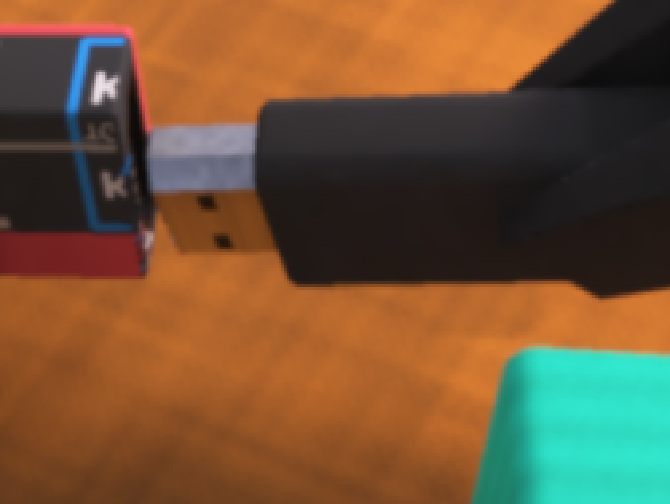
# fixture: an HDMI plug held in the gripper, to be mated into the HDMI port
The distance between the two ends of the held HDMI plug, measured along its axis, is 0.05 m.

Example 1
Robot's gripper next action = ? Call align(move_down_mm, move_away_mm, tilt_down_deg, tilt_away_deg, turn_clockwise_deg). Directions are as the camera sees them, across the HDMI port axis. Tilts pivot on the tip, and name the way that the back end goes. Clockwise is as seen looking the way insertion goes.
align(-3.3, -0.1, 2, 5, 11)
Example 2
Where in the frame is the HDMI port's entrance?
(140, 156)
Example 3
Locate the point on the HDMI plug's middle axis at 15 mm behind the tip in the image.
(350, 194)
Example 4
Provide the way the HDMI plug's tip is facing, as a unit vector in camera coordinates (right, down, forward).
[-0.97, -0.01, 0.23]
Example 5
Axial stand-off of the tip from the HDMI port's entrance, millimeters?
2.1 mm
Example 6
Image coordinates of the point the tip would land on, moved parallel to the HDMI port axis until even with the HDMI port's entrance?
(140, 198)
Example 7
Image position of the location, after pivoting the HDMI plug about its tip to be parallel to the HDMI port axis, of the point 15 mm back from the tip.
(352, 202)
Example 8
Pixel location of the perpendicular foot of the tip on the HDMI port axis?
(166, 157)
